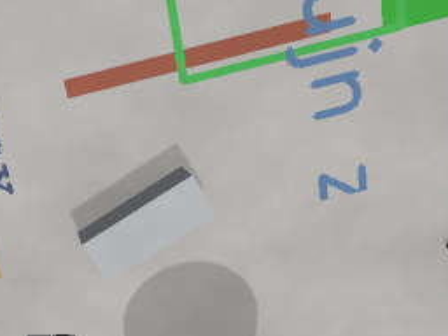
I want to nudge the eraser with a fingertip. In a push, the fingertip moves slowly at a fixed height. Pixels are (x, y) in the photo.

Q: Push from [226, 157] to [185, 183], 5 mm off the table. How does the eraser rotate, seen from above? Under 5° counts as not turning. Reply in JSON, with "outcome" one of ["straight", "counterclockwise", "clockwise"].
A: {"outcome": "straight"}
